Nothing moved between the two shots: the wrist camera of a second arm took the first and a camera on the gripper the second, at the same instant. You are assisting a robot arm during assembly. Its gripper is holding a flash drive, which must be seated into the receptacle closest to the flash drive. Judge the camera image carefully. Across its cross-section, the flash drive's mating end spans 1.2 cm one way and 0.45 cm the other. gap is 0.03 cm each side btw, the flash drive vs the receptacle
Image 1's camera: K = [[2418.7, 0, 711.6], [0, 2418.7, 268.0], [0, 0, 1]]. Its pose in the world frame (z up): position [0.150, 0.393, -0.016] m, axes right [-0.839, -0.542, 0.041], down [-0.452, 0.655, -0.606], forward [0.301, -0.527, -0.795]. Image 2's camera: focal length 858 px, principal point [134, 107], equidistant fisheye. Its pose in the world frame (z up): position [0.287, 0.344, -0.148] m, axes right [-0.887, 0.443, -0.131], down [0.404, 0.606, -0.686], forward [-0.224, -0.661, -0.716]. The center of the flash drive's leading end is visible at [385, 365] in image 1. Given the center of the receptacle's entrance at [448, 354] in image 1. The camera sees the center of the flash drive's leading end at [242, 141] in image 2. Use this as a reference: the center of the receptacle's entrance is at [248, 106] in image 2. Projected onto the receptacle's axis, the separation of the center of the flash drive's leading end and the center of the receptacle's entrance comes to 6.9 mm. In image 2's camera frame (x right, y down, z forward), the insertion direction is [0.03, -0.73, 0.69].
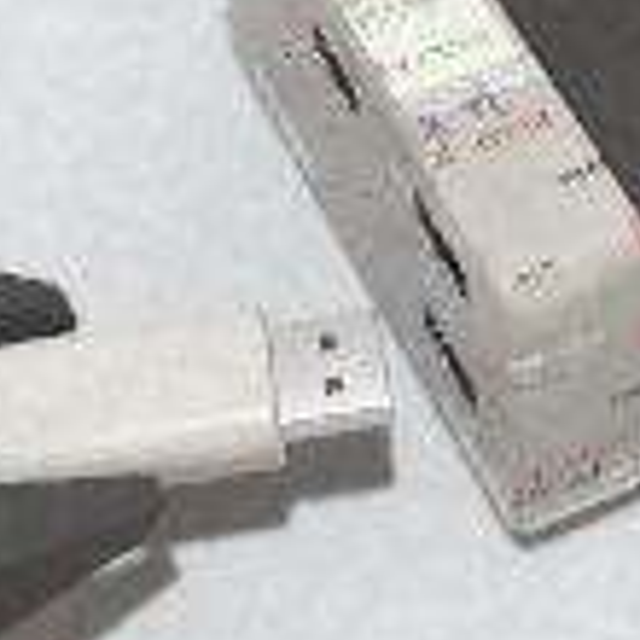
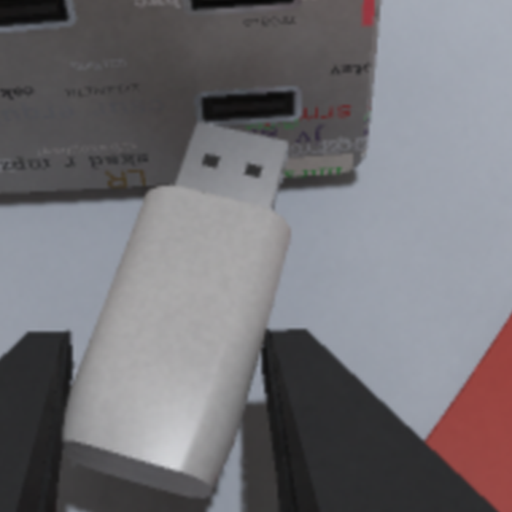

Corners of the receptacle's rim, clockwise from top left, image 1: [423, 299], [472, 384], [474, 410], [426, 326]
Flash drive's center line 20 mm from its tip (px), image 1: [198, 396]
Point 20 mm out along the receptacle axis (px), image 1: [276, 425]
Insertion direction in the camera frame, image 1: [0.88, -0.36, 0.32]
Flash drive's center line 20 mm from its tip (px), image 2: [199, 275]
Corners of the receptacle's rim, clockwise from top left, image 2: [200, 96], [295, 90], [295, 116], [203, 122]
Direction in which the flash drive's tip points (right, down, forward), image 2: [0.31, -0.73, 0.60]
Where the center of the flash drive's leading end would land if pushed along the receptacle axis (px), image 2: [239, 102]
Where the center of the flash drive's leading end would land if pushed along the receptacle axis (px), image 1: [443, 341]
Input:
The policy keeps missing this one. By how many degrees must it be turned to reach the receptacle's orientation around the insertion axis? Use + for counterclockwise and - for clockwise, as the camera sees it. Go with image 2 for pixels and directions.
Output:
6°
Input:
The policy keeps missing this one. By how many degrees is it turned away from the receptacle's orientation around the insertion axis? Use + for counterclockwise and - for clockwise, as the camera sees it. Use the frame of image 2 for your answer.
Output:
-6°
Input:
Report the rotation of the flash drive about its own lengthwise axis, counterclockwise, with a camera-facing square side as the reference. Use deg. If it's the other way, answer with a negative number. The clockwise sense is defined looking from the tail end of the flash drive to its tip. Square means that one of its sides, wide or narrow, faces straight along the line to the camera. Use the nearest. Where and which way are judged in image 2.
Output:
+7
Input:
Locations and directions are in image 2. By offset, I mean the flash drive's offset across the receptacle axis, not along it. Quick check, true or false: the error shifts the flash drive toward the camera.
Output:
True
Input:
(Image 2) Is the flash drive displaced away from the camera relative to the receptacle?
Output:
No
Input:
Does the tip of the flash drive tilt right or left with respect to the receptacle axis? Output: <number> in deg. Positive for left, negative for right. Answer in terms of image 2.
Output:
-17
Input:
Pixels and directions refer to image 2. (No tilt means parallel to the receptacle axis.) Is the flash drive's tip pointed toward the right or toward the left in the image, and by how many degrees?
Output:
Toward the right, 17°
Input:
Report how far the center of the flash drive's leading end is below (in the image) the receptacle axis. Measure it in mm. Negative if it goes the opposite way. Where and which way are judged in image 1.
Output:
-2
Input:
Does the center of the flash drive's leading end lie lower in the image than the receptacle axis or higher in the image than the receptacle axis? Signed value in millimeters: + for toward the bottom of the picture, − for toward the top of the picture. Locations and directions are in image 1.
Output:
-2
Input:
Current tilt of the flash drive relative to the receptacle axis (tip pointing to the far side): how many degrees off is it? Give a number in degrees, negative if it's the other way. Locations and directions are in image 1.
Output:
-11
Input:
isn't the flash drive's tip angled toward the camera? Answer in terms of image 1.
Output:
yes
